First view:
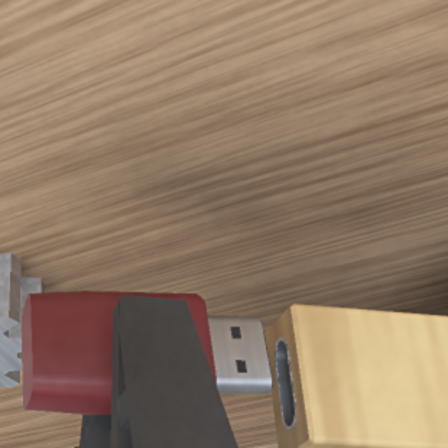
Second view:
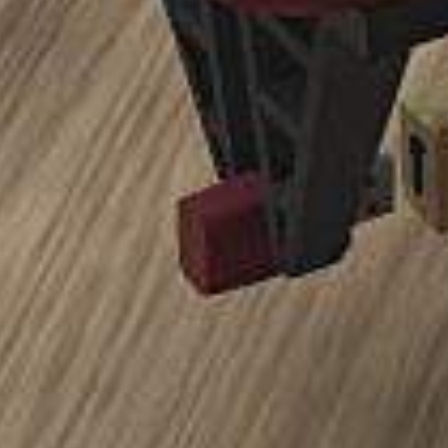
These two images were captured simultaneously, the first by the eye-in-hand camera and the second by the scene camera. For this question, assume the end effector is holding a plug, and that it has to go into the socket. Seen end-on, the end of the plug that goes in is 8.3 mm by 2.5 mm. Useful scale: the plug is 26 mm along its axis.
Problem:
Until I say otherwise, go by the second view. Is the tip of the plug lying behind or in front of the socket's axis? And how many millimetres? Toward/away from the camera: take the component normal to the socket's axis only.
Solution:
behind, 2.9 mm
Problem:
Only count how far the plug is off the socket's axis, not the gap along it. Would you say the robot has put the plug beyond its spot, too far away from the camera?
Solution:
Yes
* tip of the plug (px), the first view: (264, 354)
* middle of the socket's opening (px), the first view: (285, 382)
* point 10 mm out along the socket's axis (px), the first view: (195, 376)
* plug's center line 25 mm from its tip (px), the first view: (33, 350)
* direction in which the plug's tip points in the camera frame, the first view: [0.98, 0.07, 0.17]
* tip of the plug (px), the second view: (389, 181)
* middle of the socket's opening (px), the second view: (418, 166)
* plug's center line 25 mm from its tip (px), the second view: (197, 246)
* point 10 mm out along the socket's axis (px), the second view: (341, 194)
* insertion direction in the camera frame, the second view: [0.88, -0.26, 0.41]
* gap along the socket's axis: 2.7 mm
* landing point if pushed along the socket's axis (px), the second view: (410, 173)
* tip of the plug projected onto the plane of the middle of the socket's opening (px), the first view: (288, 356)
